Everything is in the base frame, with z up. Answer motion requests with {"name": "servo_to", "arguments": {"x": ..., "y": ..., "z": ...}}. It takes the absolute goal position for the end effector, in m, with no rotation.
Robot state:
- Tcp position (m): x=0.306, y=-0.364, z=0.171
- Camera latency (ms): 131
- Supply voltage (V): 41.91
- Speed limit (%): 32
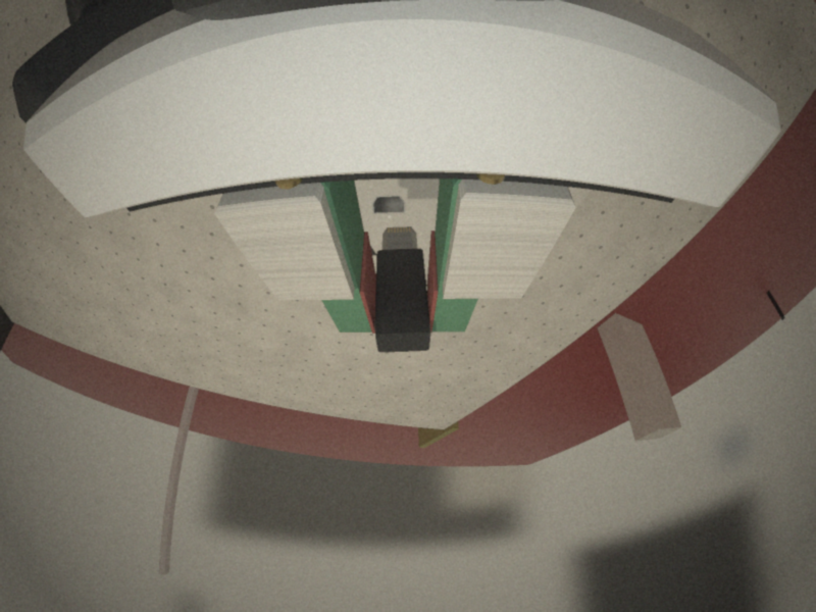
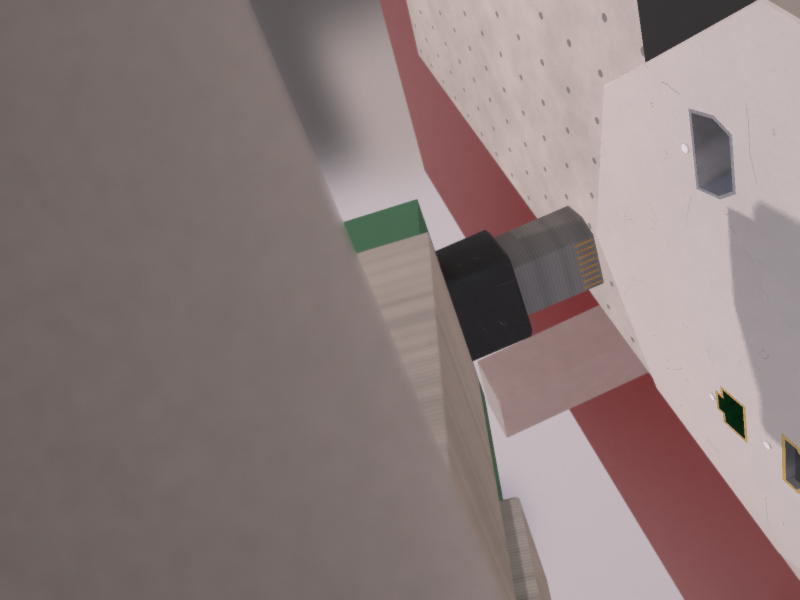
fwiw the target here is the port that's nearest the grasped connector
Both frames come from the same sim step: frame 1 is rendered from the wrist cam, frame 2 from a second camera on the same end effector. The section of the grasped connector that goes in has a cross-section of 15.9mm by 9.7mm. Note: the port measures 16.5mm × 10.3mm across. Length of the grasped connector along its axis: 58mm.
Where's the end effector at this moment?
x=0.306, y=-0.364, z=0.171
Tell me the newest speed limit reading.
32%
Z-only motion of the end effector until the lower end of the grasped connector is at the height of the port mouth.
{"name": "servo_to", "arguments": {"x": 0.306, "y": -0.364, "z": 0.141}}
